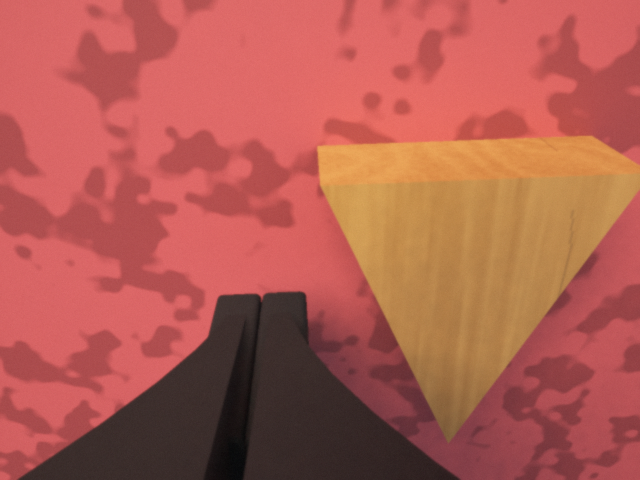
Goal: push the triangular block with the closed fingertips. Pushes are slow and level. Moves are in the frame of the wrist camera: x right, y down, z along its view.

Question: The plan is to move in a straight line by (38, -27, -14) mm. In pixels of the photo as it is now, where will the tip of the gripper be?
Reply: (500, 150)

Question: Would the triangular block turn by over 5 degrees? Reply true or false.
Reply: true
